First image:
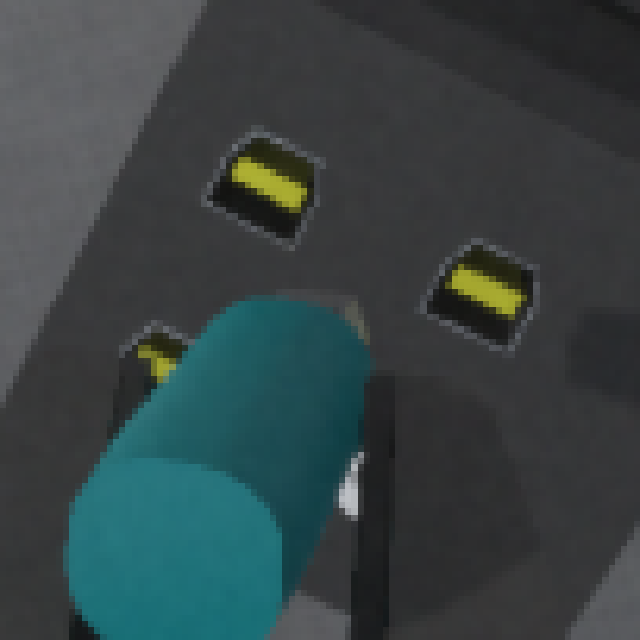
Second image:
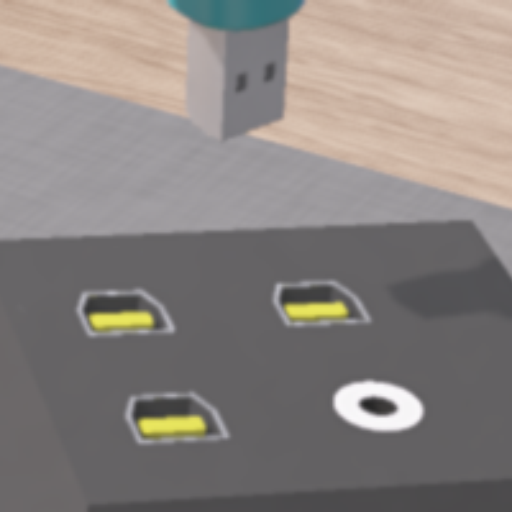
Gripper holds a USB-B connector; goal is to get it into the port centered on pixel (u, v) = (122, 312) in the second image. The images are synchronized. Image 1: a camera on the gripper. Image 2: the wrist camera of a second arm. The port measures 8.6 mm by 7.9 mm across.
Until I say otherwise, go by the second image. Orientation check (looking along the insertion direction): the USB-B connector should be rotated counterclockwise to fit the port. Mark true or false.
False
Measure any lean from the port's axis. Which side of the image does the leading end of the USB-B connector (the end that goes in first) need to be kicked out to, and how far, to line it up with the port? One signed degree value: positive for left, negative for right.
5°
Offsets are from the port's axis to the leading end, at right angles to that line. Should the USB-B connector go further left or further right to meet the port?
left
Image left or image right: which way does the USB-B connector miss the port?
Image right
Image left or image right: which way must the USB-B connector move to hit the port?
Image left
